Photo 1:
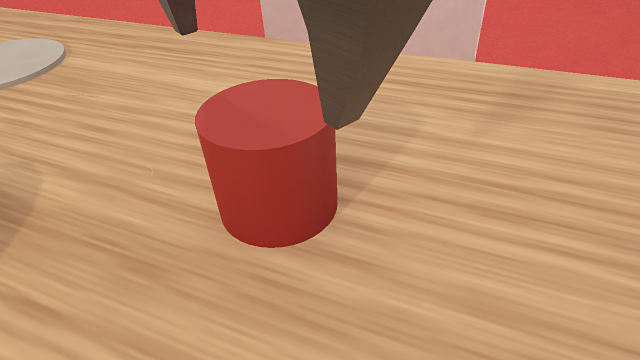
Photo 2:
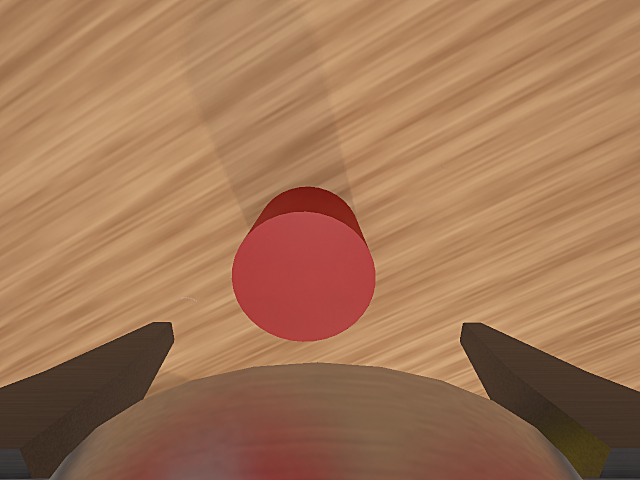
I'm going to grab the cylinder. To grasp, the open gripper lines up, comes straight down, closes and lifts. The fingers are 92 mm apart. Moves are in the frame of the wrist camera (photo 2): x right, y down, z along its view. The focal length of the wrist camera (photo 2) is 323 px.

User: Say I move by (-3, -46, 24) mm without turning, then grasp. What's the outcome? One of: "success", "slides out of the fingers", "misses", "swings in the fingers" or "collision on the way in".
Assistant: slides out of the fingers
